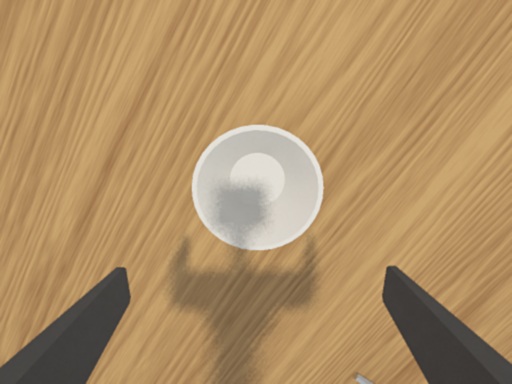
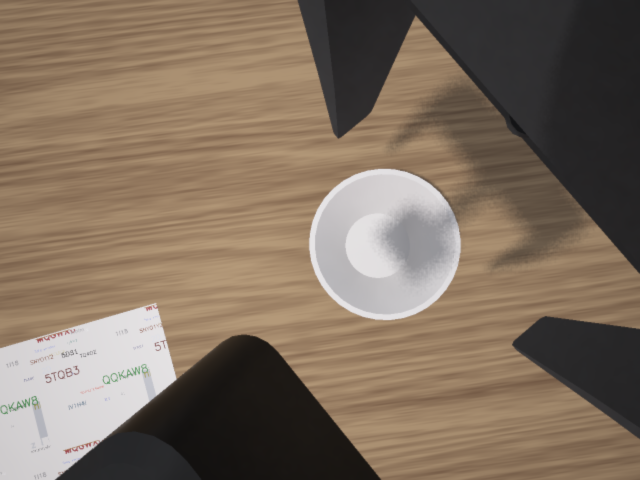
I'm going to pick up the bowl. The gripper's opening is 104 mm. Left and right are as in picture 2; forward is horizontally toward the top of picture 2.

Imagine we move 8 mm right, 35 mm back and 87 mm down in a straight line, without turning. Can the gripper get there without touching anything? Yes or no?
Yes
